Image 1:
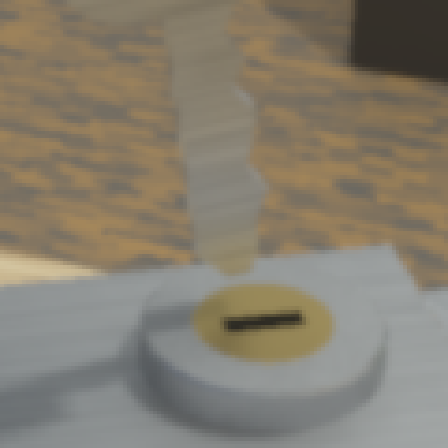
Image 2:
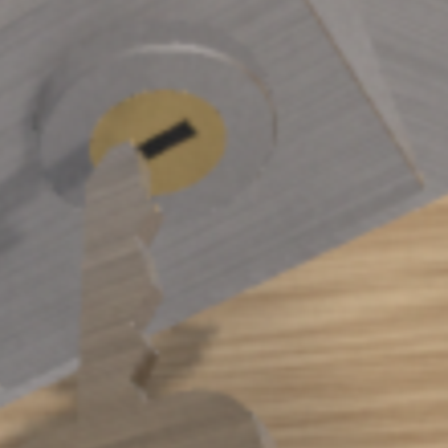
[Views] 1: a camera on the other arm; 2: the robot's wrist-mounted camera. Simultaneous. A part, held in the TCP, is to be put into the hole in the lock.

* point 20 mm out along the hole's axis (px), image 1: (273, 135)
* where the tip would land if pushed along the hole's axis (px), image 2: (121, 125)
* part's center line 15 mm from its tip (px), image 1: (220, 135)
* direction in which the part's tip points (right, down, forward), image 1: [0.13, 0.82, 0.55]
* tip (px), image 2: (125, 150)
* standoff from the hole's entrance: 3.6 mm
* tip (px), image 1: (237, 268)
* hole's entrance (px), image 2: (158, 144)
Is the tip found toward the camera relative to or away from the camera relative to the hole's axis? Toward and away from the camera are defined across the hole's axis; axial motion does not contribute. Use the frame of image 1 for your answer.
away
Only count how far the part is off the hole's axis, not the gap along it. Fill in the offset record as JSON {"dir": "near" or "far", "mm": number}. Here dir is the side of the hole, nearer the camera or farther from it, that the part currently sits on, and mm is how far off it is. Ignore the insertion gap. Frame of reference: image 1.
{"dir": "far", "mm": 3.5}
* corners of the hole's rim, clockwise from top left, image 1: (220, 319), (299, 310), (306, 324), (227, 333)
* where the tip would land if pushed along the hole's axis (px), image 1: (235, 300)
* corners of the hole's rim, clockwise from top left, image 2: (118, 154), (186, 118), (198, 133), (131, 169)
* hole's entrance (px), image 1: (263, 322)
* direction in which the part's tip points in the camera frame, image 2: [0.01, -0.81, 0.59]
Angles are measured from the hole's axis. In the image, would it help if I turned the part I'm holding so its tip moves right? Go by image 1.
No
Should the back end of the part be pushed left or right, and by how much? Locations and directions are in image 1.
Right, 8°
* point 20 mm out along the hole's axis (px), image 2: (186, 297)
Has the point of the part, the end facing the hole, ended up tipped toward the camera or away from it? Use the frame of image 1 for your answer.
Away from it
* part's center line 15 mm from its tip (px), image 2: (124, 279)
